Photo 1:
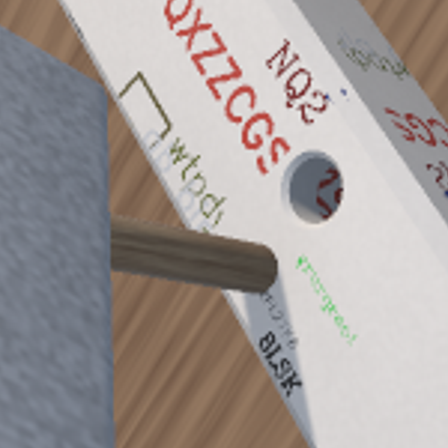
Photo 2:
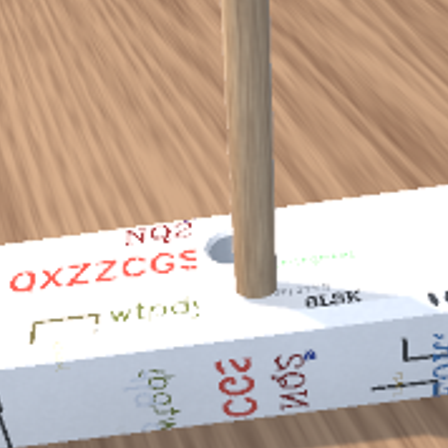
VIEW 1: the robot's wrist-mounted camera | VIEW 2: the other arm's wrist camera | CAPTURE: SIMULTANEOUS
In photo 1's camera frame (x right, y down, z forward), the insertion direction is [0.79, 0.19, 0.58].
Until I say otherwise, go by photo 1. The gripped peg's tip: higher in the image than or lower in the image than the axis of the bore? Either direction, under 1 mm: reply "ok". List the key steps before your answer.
Tip at (255, 268), bore at (311, 189)
Gap along the axis ≈ 0.5 mm
Pushed straight in, it lands at (259, 269)
Its miss has a component of 86.6 px toward the bottom of the picture
Scale that way ≈ 10.2 px/mm
Offset = 86.6 / 10.2 = 8.5 mm
So: lower

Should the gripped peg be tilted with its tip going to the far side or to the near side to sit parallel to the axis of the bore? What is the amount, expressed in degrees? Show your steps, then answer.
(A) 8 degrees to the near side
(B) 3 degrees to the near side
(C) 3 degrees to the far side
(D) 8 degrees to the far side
Tip at (255, 268)
20 mm back along its center line: (137, 247)
If it were straight, that would be at (113, 249)
The difference has a component of 21.9 px to the near side
At about 7.87 px/mm, that's 21.9 / 7.87 = 2.8 mm
Its back end leans asin(2.8 / 20) = 8° that way, so its tip points to the far side
So: A

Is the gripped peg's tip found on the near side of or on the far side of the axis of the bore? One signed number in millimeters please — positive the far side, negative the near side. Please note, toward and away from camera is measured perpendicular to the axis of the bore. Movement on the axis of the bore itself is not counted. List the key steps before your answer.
Photo 1: tip at (255, 268), bore at (311, 189)
Photo 2: tip at (256, 287), bore at (233, 245)
Let g be the gap along the axis, d the offset away from photo 1's camera, and s the offset downward in photo 1
s ≈ 8.5 mm
In photo 1 it looks 4.1 mm out along the axis: 0.63 g + 0.78 d - 0.03 s = 4.1
In photo 2 it looks -5.3 mm out along the axis: 0.81 g - 0.4 d - 0.43 s = -5.3
Solving: g = 0.5 mm, d = 5.2 mm
So: 5.2

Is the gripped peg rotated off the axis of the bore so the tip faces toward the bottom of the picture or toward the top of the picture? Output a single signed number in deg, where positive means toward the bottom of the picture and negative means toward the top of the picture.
2
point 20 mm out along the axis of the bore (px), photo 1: (170, 164)
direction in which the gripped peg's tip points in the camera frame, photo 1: [0.70, 0.21, 0.68]
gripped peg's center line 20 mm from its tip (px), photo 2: (250, 132)
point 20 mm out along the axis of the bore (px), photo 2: (213, 106)
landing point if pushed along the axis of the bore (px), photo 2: (256, 290)

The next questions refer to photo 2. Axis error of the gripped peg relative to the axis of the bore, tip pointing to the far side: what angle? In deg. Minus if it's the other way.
-7

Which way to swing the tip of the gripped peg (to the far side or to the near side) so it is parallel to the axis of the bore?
far side
